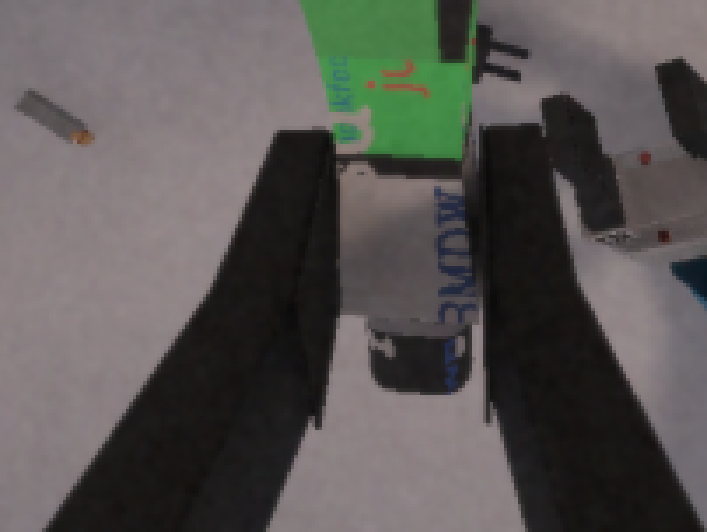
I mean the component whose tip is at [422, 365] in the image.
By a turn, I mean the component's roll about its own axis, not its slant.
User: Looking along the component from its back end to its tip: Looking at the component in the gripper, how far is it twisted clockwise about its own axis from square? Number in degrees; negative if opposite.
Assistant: 6
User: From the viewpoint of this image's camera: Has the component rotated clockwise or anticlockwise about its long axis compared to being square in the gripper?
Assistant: clockwise
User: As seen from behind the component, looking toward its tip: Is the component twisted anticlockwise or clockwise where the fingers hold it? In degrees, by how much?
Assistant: 6° clockwise
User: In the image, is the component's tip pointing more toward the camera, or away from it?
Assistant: away
